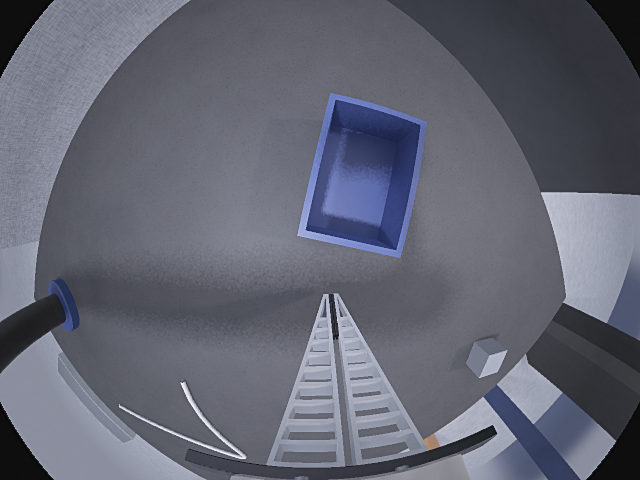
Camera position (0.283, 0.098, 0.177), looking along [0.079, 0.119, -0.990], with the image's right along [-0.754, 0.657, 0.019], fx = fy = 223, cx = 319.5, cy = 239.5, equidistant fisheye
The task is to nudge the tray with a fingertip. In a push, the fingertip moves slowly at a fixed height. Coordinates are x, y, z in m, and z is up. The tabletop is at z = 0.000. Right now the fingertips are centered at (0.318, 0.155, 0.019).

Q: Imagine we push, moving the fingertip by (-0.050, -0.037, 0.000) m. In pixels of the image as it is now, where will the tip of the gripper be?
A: (349, 216)

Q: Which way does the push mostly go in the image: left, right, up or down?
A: up

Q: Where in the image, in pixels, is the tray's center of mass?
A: (358, 178)

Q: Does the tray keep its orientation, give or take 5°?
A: Yes.

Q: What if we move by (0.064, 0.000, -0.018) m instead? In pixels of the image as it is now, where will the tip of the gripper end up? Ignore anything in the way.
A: (275, 330)

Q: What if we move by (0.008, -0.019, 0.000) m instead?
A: (306, 286)

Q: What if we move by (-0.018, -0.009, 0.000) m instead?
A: (341, 273)

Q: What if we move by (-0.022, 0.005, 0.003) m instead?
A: (358, 283)
